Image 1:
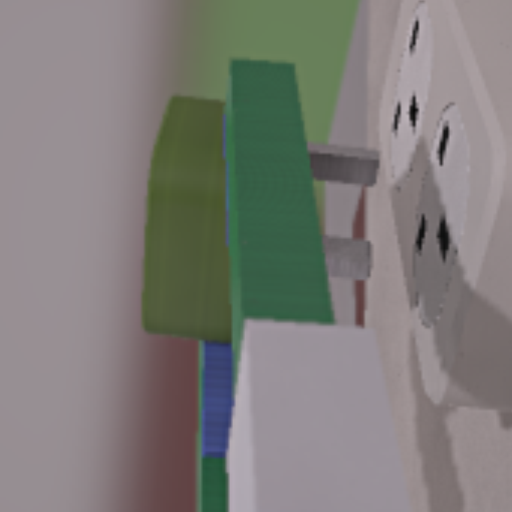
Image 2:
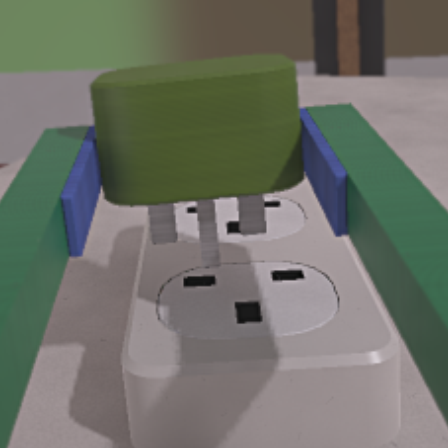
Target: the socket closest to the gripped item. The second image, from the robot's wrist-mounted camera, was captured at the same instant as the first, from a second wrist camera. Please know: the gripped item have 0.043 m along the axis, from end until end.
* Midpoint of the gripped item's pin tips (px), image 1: (370, 239)
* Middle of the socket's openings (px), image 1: (438, 216)
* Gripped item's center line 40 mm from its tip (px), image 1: (172, 215)
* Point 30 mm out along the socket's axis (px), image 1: (285, 201)
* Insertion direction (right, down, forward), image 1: [1.00, 0.10, 0.01]
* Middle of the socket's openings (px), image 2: (246, 296)
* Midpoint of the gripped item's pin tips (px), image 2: (210, 250)
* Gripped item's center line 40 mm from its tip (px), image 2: (193, 81)
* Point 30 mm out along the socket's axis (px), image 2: (237, 176)
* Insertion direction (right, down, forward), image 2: [0.09, 0.96, 0.25]
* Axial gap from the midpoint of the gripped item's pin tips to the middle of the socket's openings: 12.0 mm
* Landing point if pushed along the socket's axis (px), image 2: (214, 296)
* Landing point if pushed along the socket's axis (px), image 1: (429, 245)
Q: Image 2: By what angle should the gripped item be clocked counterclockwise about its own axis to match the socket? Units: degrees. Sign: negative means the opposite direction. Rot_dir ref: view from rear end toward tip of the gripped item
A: -1
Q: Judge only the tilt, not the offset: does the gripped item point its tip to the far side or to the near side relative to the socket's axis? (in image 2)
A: Near side
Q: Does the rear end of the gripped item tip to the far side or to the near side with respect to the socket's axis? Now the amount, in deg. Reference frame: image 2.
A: Far side, 4 degrees
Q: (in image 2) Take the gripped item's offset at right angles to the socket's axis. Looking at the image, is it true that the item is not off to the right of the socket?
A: Yes
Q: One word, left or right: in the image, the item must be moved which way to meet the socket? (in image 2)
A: right
